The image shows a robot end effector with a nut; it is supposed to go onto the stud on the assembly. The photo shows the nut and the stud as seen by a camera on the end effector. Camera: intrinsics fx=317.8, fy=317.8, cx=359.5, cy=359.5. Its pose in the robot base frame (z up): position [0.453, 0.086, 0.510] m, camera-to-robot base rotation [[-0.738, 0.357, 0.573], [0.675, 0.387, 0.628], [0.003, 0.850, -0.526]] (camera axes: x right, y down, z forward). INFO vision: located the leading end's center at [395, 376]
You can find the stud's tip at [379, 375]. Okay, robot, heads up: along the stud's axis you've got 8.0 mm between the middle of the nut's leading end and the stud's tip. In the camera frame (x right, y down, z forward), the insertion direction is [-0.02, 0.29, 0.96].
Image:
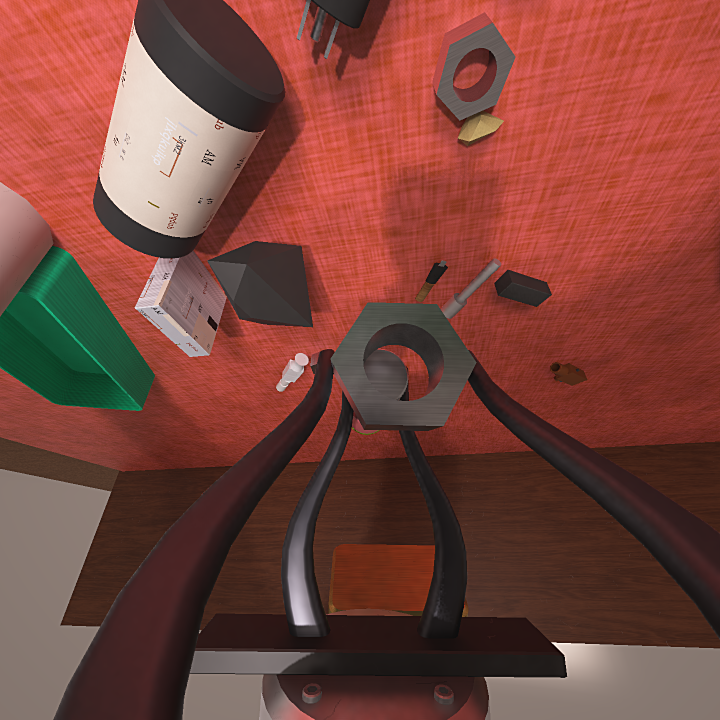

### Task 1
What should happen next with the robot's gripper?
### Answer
Move the nut 4.0 mm left and 2.2 mm up in the image. Then slide it straight on.
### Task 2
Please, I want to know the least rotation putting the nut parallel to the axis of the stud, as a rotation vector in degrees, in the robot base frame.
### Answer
[0, 0, 0]
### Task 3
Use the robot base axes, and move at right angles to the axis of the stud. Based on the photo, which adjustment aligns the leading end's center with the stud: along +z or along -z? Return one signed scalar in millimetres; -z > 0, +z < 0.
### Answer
2.1
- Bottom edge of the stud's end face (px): [380, 403]
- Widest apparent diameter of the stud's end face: 55 px
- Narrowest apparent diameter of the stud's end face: 53 px
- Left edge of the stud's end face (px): [352, 375]
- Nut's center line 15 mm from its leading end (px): [402, 362]
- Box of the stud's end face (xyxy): [352, 349, 406, 402]
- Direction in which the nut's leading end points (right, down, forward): [-0.02, 0.29, 0.96]
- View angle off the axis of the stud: 15°
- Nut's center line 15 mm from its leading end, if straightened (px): [402, 362]
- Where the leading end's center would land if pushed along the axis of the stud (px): [392, 382]
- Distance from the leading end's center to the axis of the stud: 4.6 mm
